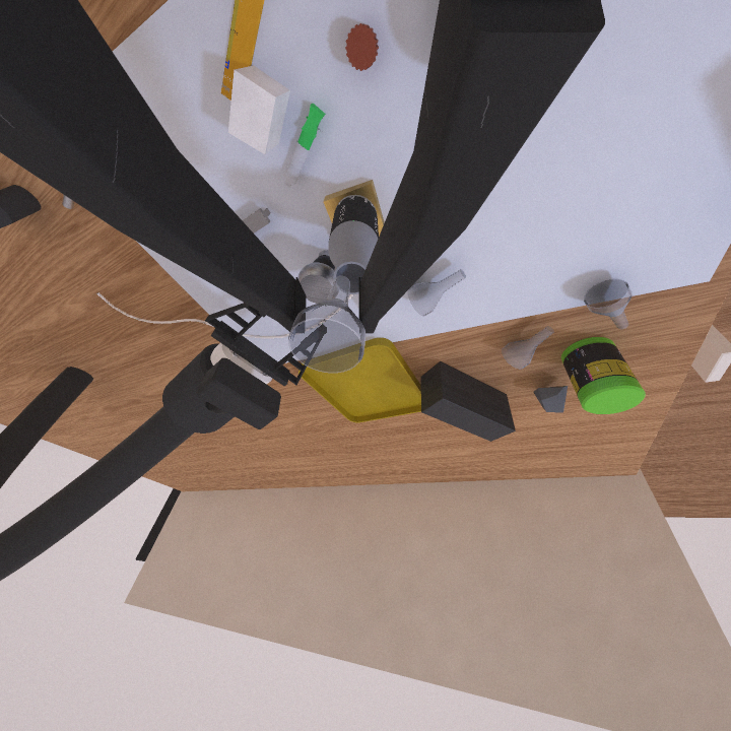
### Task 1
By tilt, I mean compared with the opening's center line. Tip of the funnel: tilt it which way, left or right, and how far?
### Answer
4° to the left
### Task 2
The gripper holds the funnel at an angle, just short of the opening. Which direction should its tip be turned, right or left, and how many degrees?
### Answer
Left, 4 degrees
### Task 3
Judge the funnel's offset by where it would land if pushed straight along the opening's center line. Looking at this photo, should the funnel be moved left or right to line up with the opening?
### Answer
It should be moved right.
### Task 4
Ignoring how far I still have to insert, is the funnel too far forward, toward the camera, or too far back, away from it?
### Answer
It's too far forward.
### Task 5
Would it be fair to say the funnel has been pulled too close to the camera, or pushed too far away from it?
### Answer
pulled
